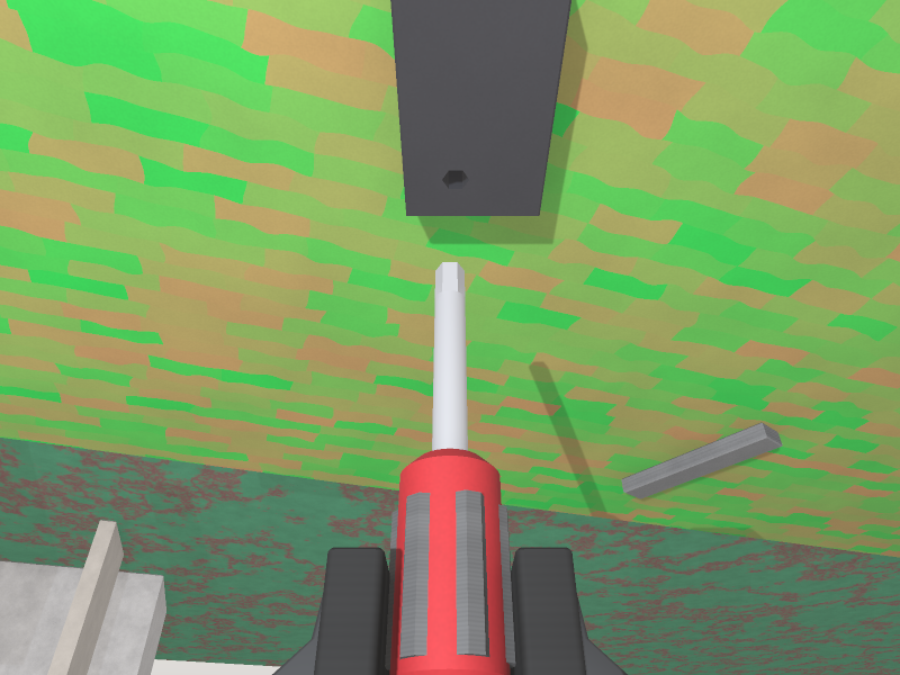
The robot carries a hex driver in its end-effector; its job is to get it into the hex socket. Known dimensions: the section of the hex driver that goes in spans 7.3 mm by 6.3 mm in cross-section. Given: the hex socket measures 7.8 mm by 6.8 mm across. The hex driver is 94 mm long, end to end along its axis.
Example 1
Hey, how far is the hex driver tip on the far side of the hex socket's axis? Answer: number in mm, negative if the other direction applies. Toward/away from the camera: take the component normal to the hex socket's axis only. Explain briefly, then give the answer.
Tip at (450, 269), hex socket at (455, 179)
Gap along the axis ≈ 35.8 mm
Pushed straight in, it lands at (450, 177)
Its miss has a component of 2.9 px nearer to the camera
Scale that way ≈ 2.82 px/mm
Offset = 2.9 / 2.82 = 1.0 mm
Answer: -1.0
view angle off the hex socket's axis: 39 degrees
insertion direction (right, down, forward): [0.00, -0.80, 0.60]
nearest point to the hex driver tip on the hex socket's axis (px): (456, 272)
